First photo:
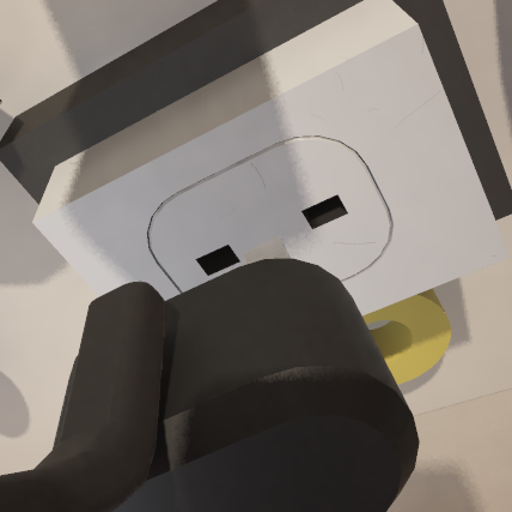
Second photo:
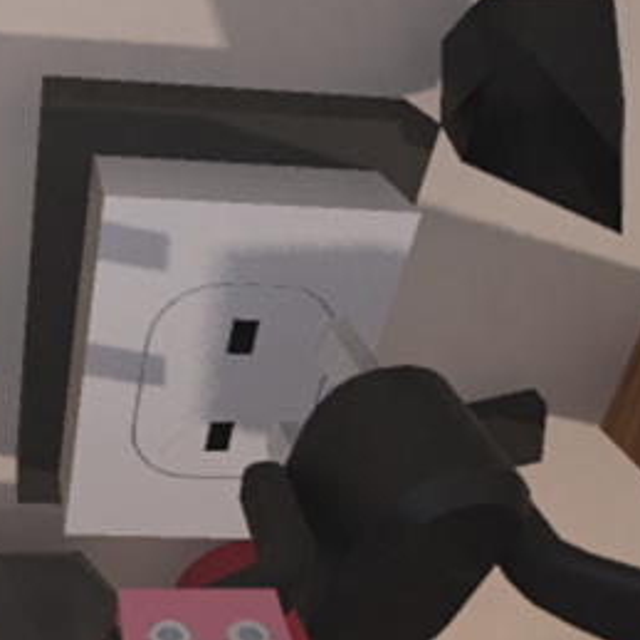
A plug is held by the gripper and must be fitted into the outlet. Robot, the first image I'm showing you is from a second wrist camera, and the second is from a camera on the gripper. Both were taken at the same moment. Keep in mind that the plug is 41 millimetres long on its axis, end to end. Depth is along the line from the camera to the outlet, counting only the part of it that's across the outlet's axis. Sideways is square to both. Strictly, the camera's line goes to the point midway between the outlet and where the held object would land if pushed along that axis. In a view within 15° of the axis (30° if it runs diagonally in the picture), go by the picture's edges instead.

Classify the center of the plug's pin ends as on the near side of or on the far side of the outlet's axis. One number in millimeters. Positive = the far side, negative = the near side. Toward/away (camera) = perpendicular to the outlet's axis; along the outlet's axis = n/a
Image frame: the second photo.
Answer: -4.4
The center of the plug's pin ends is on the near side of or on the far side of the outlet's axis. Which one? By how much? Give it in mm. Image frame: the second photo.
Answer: 4.4 mm to the near side
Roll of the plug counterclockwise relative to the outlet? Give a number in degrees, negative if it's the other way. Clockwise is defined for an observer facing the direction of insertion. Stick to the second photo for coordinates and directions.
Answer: -4
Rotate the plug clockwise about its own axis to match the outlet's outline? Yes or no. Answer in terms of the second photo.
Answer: No
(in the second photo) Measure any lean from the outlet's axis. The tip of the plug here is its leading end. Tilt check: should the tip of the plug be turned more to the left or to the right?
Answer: right
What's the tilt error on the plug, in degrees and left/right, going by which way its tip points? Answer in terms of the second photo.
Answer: 2° left
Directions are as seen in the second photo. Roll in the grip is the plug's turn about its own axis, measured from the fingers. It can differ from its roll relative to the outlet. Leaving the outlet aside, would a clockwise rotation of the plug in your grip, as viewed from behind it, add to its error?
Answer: Yes
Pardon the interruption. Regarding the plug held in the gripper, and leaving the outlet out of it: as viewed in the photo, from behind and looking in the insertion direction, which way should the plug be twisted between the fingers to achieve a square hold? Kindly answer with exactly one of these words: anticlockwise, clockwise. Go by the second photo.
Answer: anticlockwise
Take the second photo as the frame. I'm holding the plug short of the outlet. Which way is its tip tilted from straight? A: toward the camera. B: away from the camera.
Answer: A
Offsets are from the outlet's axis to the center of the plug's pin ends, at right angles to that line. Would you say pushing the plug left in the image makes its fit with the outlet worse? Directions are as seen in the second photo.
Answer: No
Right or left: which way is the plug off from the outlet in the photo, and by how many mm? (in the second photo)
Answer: Right, 11.4 mm
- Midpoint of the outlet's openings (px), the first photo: (270, 236)
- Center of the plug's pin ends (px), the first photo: (205, 280)
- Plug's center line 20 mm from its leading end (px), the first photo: (214, 365)
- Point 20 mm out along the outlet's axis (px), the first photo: (284, 318)
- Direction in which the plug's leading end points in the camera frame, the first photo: [-0.06, -0.34, 0.94]
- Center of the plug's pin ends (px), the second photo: (302, 384)
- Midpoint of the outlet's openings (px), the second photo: (230, 388)
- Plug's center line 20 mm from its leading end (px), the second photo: (353, 472)
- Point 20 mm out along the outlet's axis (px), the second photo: (257, 456)
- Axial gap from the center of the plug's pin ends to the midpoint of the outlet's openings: 12.9 mm
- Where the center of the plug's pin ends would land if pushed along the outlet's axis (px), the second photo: (281, 344)
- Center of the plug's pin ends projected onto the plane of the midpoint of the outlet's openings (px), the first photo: (204, 231)
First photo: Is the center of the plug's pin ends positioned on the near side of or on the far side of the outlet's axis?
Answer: Near side
